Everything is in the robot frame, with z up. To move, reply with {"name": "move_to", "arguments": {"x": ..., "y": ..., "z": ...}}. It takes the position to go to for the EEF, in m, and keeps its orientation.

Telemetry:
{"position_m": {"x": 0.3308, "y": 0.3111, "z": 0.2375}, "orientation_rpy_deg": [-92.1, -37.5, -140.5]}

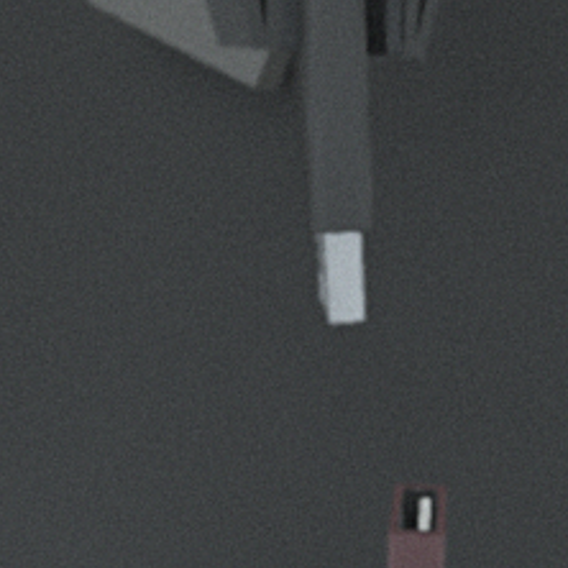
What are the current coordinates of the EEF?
{"x": 0.3308, "y": 0.3111, "z": 0.2375}
